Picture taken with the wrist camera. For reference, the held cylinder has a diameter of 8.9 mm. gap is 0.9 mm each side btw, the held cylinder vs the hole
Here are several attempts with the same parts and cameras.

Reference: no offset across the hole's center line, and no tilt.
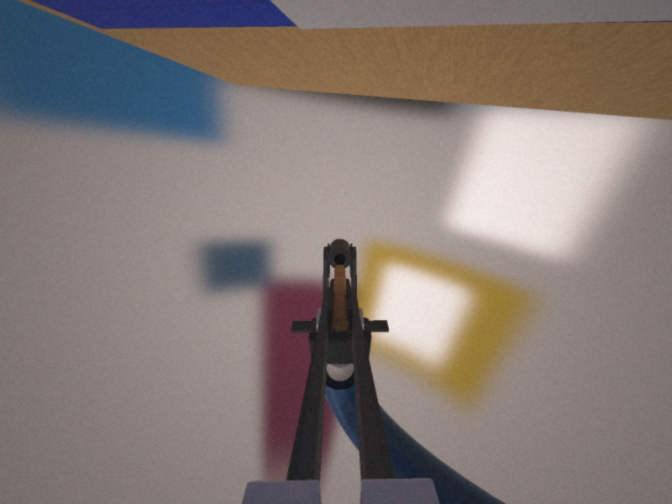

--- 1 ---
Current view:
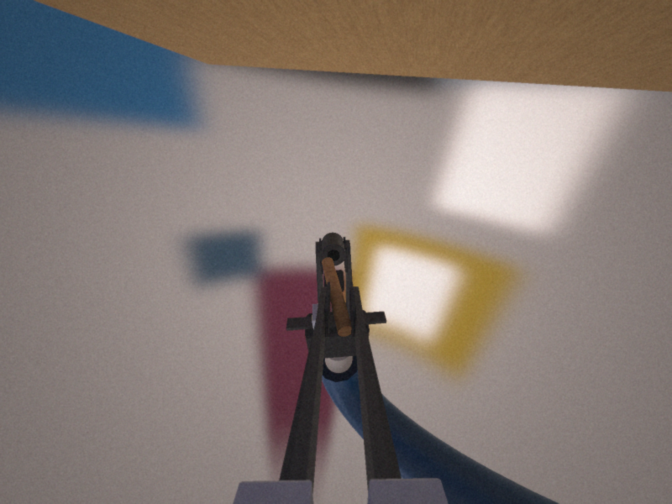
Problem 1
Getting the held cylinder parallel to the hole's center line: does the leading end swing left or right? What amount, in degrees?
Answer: Right, 8°
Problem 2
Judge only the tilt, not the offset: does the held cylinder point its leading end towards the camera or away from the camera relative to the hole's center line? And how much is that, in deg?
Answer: Towards, 9°
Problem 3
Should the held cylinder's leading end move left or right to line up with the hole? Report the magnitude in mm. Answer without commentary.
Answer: Right, 5.2 mm
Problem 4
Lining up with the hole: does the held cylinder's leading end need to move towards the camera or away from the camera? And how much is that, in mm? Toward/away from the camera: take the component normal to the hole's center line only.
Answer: Away, 0.3 mm
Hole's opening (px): [333, 255]

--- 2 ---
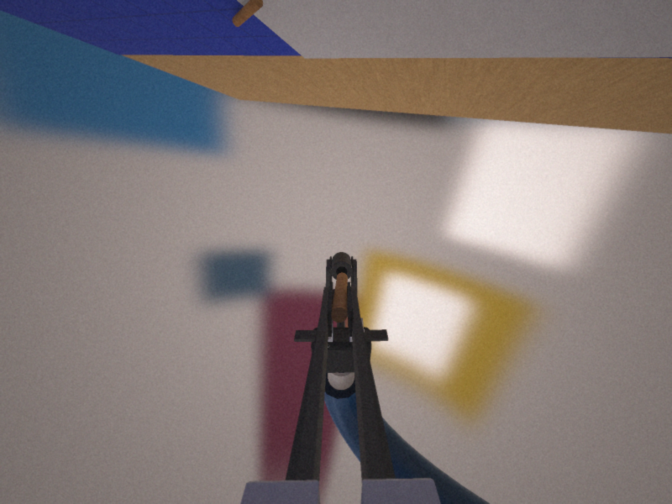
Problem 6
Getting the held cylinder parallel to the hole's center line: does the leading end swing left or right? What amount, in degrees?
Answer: Left, 2°
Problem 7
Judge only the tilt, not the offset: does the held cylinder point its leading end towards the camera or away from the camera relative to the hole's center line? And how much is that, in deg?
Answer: Away, 9°
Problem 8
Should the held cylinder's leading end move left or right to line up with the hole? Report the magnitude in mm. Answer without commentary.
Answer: Left, 0.3 mm
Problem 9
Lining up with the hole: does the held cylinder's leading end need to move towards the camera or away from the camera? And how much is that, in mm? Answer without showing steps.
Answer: Away, 8.6 mm
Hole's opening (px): [341, 271]
